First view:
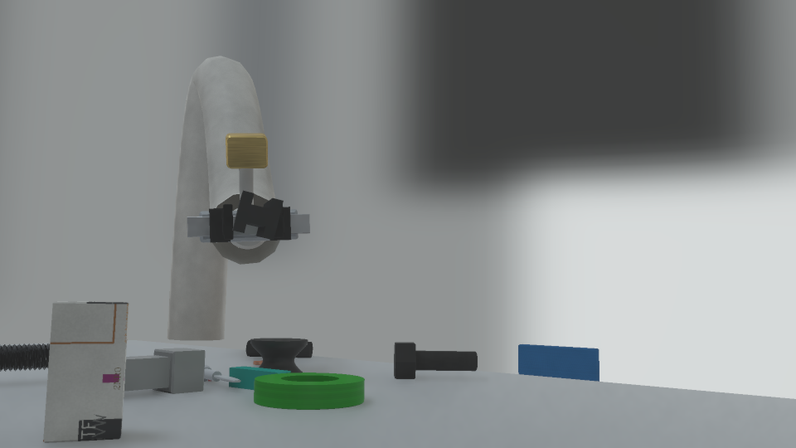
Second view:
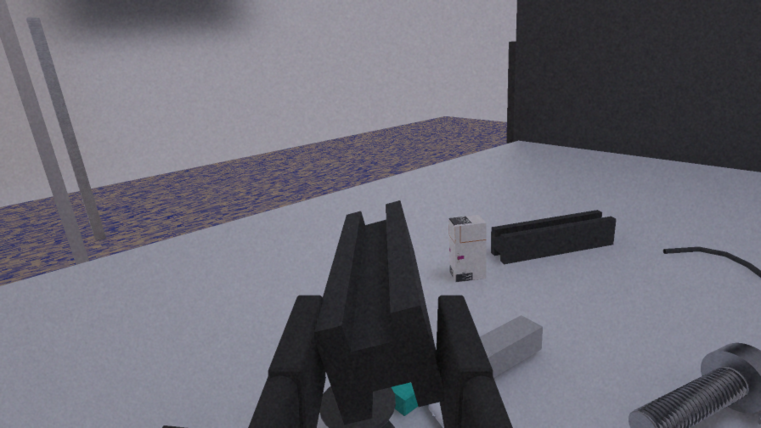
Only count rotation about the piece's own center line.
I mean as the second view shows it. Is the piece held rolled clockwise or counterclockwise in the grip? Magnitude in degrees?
16° counterclockwise
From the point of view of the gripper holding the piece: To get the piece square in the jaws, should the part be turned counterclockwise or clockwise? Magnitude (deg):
16° clockwise
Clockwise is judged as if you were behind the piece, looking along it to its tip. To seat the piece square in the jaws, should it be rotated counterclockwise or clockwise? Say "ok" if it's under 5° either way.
clockwise
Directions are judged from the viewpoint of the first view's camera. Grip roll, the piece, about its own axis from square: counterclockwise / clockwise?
clockwise
